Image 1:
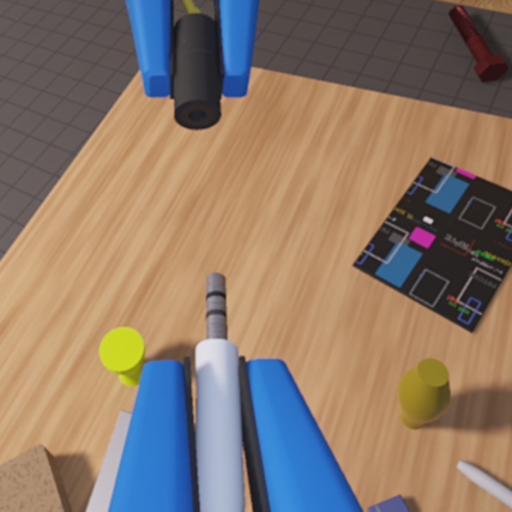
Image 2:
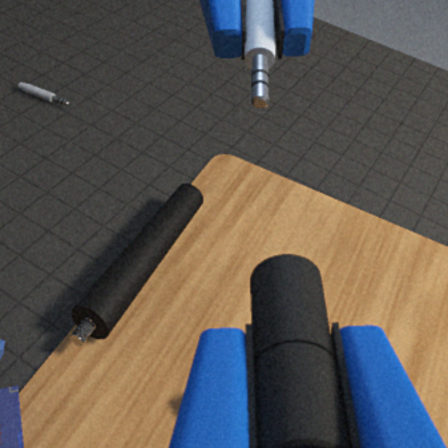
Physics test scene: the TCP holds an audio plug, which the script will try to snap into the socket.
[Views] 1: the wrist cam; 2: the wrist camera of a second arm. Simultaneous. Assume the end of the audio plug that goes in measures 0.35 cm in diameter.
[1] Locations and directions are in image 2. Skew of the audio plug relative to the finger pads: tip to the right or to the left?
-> left
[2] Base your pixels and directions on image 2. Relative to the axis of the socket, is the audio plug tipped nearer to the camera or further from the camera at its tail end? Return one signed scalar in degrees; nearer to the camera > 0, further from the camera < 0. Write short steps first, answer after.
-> Tip at [260, 103]
30 mm back along its center line: [259, 16]
If it were straight, that would be at [254, 37]
The difference has a component of 21.6 px nearer to the camera
At about 3.88 px/mm, that's 21.6 / 3.88 = 5.6 mm
Its tail end leans asin(5.6 / 30) = 11° that way, so its tip points further from the camera
Final answer: 11
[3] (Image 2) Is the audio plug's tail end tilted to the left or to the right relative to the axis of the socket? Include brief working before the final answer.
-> Tip at [260, 103]
30 mm back along its center line: [259, 16]
If it were straight, that would be at [254, 37]
The difference has a component of 6.6 px to the right
At about 4.28 px/mm, that's 6.6 / 4.28 = 1.5 mm
Its tail end leans asin(1.5 / 30) = 3° that way, so its tip points to the left
Final answer: right
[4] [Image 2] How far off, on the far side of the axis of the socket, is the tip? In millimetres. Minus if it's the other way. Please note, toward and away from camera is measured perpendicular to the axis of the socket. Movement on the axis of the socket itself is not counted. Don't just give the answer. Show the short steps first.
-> Image 2: tip at [260, 103], socket at [285, 280]
Image 1: tip at [215, 276], socket at [197, 115]
Let g be the gap along the axis, d the offset away from image 2's camera, and s the offset to the right in image 2
s ≈ -1.6 mm
In image 2 it looks 33.8 mm out along the axis: 0.73 g - 0.69 d - 0.01 s = 33.8
In image 1 it looks 28.1 mm out along the axis: 0.77 g + 0.63 d - 0.09 s = 28.1
Solving: g = 40.9 mm, d = -5.7 mm
Final answer: -5.7
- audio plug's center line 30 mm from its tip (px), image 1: [219, 456]
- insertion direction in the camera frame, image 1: [0.02, -0.81, 0.59]
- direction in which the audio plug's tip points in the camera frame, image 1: [0.06, -0.68, 0.73]
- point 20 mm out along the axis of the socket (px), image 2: [277, 194]
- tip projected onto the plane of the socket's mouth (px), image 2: [271, 252]
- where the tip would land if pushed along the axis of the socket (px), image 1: [208, 99]
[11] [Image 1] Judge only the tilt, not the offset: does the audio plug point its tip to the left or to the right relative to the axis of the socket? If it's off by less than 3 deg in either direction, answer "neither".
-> neither
